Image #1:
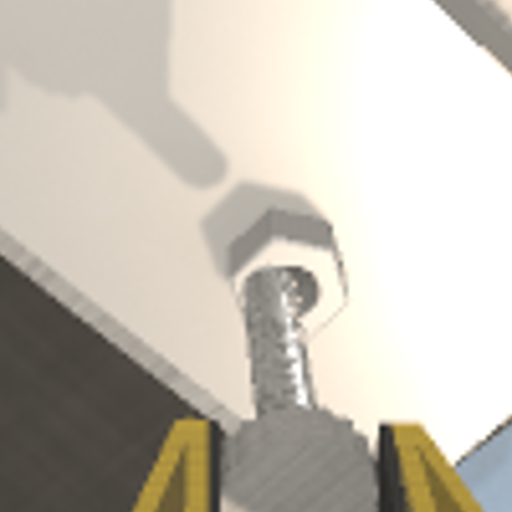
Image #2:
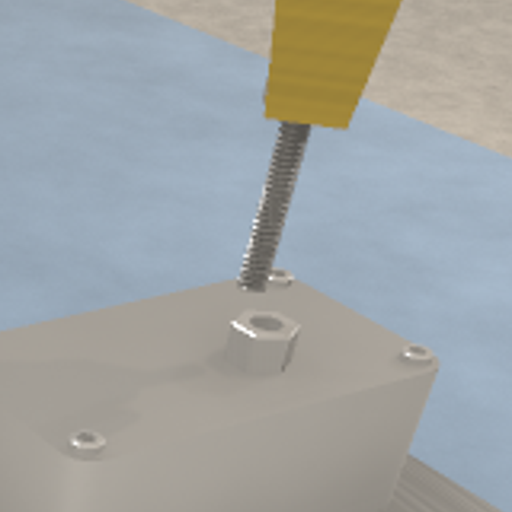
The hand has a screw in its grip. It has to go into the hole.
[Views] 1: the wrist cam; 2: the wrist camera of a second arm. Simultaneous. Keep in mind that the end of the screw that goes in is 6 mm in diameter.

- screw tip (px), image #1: (268, 287)
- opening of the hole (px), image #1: (290, 292)
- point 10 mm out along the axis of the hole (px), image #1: (294, 335)
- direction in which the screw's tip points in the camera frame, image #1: [0.00, -0.44, 0.90]
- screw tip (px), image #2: (251, 287)
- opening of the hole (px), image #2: (266, 323)
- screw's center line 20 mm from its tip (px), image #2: (279, 183)
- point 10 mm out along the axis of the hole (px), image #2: (279, 275)
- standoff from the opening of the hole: 7.8 mm
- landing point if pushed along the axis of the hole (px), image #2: (241, 324)
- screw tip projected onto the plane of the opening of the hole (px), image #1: (266, 254)
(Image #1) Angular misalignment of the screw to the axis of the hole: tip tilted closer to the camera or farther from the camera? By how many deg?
1° closer
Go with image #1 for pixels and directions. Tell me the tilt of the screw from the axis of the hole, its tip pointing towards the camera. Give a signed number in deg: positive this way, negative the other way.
+1
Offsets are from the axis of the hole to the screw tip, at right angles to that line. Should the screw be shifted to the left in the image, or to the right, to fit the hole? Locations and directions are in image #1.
It should be shifted to the right.
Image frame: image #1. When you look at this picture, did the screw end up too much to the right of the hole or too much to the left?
left
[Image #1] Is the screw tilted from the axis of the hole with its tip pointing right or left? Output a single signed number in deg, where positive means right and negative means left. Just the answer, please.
-2
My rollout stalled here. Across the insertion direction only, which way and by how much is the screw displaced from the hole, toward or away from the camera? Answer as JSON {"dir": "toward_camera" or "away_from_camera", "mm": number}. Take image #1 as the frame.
{"dir": "toward_camera", "mm": 5.0}
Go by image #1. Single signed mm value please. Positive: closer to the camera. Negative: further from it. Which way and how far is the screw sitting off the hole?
5.0
